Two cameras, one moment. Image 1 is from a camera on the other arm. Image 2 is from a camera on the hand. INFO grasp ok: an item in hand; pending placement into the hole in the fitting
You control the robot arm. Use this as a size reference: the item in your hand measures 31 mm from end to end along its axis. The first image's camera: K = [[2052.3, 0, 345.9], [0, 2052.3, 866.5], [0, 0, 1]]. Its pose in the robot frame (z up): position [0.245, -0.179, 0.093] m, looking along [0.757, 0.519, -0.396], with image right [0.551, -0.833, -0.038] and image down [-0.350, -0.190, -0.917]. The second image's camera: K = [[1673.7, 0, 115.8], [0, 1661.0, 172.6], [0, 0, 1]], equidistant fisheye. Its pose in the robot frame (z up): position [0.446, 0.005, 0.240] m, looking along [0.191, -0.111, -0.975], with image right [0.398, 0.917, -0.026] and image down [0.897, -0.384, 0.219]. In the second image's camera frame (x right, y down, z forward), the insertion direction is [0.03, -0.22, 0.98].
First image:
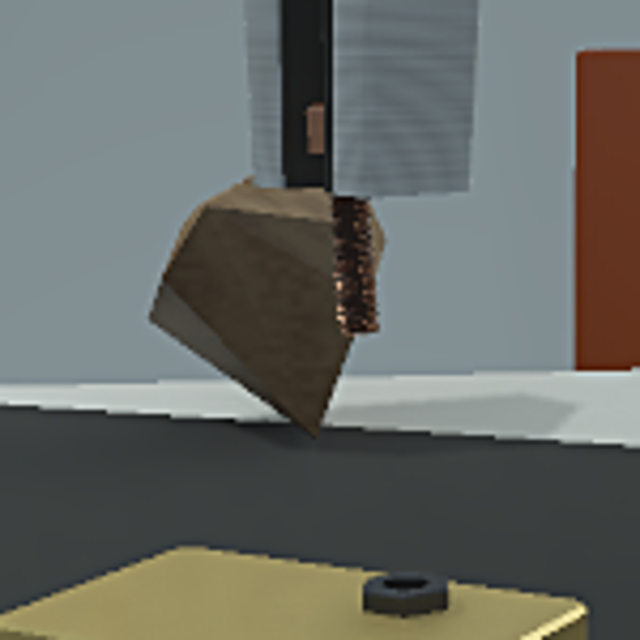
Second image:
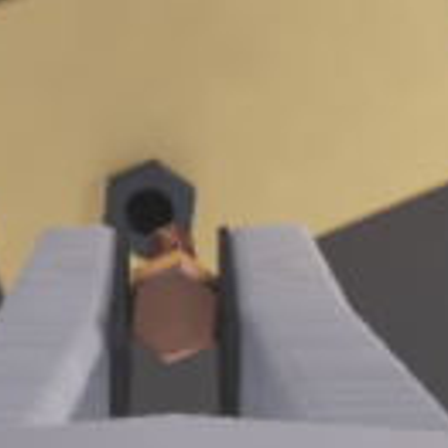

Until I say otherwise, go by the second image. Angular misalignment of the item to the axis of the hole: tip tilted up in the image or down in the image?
down
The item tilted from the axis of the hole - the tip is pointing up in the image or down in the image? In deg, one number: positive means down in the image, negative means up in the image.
3.1
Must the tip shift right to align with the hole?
no
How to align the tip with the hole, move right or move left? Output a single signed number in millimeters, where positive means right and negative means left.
-2.9
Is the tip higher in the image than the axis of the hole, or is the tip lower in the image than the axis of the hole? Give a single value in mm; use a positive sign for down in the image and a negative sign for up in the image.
-4.7
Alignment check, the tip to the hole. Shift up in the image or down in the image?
down
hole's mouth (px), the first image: (405, 583)
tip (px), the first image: (360, 331)
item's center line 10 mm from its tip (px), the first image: (354, 259)
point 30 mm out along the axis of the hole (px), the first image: (400, 380)
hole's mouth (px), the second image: (149, 212)
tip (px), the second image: (171, 249)
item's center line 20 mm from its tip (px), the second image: (173, 288)
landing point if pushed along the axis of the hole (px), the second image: (169, 180)
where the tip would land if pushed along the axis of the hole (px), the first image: (368, 585)
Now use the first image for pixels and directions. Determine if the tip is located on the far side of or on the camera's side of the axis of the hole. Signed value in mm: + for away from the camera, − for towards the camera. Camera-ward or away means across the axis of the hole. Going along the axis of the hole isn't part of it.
-0.2
